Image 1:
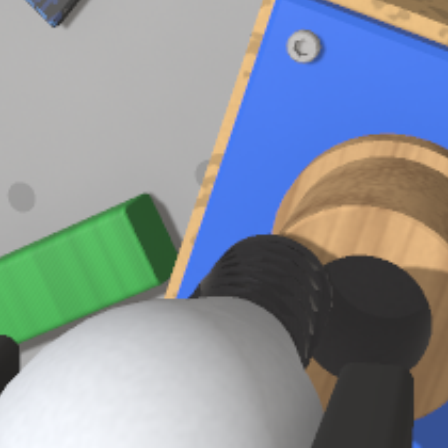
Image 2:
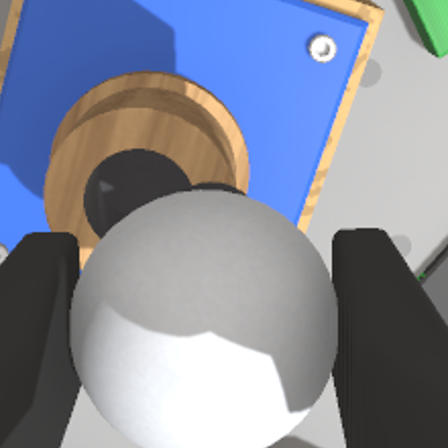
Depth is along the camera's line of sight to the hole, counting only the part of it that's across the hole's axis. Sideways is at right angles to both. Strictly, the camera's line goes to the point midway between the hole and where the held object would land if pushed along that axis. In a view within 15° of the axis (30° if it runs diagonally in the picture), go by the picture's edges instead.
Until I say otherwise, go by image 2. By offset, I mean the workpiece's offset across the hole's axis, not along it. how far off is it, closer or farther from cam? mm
farther, 1.0 mm

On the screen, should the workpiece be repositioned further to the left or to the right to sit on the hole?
It should be repositioned further to the left.

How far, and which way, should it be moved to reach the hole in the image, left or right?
10.4 mm left
